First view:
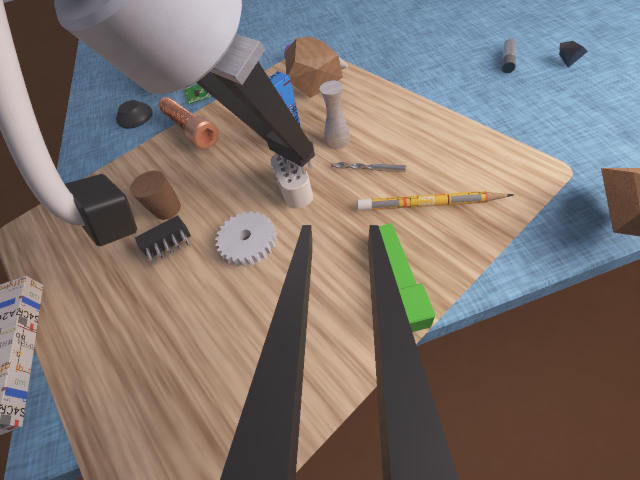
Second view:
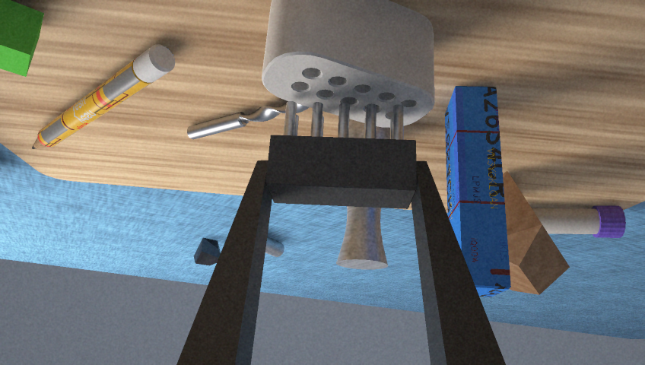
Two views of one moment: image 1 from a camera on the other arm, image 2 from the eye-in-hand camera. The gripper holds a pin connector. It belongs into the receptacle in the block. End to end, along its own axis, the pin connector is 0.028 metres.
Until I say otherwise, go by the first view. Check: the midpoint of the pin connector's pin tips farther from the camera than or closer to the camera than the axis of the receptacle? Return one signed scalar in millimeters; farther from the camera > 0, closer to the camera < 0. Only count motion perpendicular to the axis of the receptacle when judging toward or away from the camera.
1.2
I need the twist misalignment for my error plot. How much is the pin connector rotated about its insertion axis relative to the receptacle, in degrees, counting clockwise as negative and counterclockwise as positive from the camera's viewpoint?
28°
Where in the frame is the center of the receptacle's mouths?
(287, 167)
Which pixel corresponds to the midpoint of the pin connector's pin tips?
(294, 163)
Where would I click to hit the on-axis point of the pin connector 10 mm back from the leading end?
(292, 154)
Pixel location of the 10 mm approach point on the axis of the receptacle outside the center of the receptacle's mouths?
(285, 159)
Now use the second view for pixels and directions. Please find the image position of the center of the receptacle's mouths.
(356, 96)
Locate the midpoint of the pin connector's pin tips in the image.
(344, 111)
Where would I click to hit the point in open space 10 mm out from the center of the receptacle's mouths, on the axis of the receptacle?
(354, 126)
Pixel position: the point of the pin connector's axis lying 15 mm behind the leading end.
(342, 156)
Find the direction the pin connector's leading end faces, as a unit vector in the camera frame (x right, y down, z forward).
[0.06, -0.93, 0.35]
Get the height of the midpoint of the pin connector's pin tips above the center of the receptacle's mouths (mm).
1.7
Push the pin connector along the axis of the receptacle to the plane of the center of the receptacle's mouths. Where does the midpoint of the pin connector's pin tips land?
(344, 107)
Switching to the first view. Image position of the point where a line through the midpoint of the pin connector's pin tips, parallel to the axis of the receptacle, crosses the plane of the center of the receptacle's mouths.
(295, 164)
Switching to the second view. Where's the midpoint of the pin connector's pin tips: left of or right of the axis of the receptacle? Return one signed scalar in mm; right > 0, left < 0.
-3.2
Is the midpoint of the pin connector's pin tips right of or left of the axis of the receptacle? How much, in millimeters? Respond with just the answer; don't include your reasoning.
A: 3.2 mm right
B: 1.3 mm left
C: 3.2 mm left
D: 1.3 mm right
C
